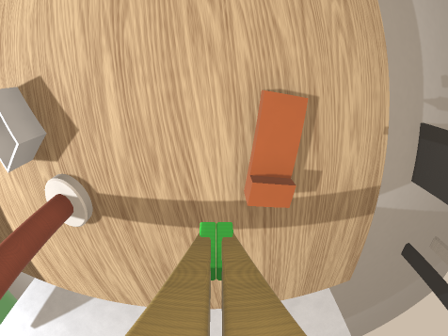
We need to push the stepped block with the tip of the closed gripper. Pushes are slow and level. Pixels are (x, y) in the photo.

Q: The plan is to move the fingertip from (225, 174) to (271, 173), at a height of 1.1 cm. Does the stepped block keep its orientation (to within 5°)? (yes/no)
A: no
